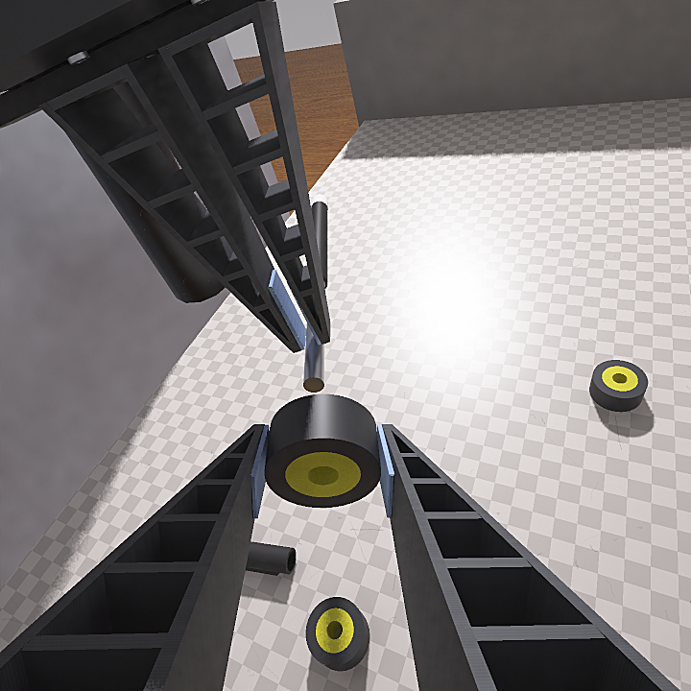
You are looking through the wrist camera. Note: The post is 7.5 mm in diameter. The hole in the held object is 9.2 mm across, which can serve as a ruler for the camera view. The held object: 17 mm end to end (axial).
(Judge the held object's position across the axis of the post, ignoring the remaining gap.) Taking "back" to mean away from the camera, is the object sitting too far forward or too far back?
too far back
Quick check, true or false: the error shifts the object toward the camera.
False
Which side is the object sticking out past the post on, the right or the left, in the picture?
right
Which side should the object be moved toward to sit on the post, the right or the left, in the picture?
left
